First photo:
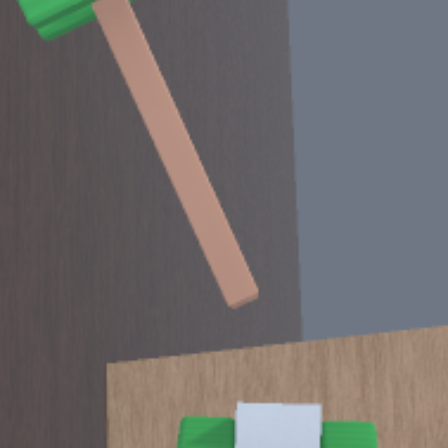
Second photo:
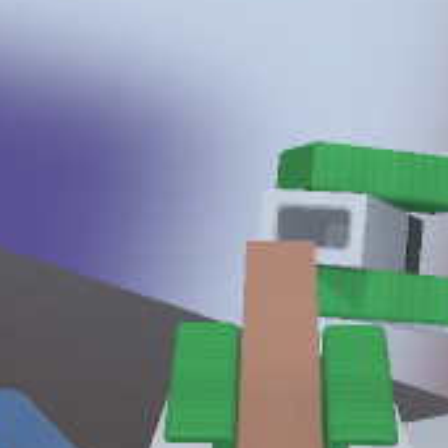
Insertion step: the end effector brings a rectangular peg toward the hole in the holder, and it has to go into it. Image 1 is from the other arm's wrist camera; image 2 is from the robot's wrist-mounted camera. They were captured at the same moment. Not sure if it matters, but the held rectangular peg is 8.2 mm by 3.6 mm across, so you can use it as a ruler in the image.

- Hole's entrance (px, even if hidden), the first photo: [278, 412]
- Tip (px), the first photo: [244, 301]
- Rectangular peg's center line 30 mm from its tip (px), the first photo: [127, 43]
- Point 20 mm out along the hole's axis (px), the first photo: [284, 233]
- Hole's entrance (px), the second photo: [311, 227]
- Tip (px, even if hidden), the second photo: [280, 253]
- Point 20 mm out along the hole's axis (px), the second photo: [267, 212]
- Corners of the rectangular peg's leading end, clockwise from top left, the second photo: [249, 241], [312, 242], [311, 265], [248, 264]
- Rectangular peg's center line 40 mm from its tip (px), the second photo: [279, 414]
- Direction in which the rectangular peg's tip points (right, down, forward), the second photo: [0.03, -0.53, 0.85]
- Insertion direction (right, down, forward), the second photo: [0.30, -0.07, 0.95]
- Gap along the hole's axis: 12.3 mm
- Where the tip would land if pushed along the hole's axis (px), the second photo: [306, 260]
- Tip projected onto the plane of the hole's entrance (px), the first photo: [240, 411]
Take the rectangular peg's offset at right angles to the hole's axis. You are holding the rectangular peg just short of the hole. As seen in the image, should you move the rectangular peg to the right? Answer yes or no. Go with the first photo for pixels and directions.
Yes
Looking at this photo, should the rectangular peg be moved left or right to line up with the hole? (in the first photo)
It should be moved right.
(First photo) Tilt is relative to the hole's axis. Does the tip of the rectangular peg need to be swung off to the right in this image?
No.
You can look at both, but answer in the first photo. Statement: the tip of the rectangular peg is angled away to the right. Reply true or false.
true
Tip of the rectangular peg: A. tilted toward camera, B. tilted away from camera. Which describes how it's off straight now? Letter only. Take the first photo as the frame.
B
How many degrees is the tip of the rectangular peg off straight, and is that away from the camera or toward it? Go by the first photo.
18°, away from the camera
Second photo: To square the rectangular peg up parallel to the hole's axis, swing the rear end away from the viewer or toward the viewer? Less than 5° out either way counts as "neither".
Away
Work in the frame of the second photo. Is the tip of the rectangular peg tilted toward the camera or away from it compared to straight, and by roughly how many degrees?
Away from the camera, 23°
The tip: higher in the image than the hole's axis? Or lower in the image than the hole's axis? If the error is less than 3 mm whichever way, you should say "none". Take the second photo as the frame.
Lower
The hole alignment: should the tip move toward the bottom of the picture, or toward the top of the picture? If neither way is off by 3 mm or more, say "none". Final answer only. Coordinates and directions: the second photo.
Up
